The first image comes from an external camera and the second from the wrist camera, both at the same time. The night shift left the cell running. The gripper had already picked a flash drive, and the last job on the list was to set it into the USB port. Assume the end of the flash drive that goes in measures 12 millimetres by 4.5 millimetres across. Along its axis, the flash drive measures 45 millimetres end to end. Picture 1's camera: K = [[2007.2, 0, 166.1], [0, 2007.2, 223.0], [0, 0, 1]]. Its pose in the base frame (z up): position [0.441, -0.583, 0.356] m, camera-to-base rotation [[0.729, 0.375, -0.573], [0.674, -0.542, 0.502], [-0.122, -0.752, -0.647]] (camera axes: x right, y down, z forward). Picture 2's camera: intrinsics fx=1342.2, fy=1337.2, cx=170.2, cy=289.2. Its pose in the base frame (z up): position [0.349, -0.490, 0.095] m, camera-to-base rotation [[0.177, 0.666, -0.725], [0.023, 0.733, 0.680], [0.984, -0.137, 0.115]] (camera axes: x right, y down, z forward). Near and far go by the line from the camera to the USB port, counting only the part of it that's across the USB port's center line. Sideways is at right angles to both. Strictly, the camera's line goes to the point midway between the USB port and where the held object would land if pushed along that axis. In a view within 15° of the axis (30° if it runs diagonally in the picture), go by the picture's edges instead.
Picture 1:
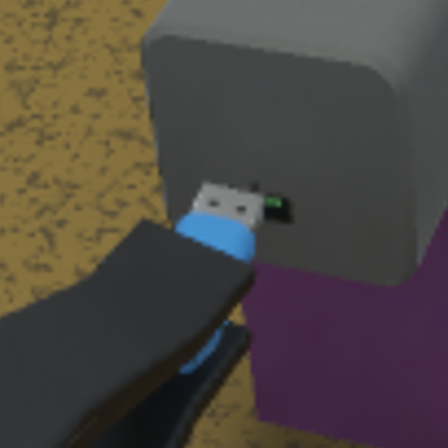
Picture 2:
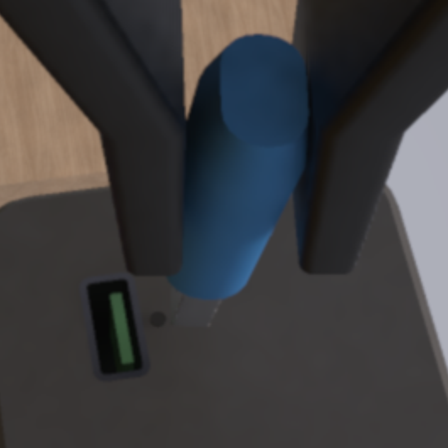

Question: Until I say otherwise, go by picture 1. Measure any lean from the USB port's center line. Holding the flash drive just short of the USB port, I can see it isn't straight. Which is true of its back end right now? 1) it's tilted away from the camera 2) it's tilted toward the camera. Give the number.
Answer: 2
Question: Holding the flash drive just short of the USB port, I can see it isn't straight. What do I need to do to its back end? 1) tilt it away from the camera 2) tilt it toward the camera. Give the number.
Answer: 1
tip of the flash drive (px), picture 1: [233, 197]
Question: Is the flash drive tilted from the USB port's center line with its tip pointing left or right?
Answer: left
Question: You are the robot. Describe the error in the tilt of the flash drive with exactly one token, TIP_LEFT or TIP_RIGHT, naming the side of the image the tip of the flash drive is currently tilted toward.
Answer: TIP_LEFT
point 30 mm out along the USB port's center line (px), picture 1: [197, 309]
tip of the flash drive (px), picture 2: [189, 279]
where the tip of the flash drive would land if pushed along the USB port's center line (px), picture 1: [250, 169]
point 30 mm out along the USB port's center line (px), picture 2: [114, 196]
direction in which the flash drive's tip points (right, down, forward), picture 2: [-0.13, 0.36, 0.92]
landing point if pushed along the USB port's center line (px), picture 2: [185, 312]
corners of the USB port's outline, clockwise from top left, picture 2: [85, 283], [127, 278], [144, 369], [101, 375]
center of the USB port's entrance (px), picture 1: [257, 205]
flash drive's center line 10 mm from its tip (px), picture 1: [219, 229]
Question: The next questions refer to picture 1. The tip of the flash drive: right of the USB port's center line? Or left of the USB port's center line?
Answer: left
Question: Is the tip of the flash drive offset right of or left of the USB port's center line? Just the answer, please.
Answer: left
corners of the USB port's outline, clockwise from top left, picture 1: [225, 189], [287, 200], [289, 221], [228, 210]
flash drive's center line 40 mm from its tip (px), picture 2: [254, 115]
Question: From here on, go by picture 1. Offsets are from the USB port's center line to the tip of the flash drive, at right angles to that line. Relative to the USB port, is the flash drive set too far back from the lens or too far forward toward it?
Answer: Too far forward toward the lens, 7.7 mm.
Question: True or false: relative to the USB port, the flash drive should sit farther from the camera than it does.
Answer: True
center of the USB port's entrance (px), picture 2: [114, 326]
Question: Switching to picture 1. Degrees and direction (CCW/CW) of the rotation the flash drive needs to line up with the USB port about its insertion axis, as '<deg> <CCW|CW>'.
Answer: 9 CCW
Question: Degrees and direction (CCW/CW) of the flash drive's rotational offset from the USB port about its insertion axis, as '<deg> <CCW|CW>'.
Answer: 9 CW
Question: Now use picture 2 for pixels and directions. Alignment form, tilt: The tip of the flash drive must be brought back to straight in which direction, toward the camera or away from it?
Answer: The tip must be brought back 6° toward the camera.
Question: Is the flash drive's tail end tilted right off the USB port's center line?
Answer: yes
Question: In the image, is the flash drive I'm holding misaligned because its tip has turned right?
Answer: No
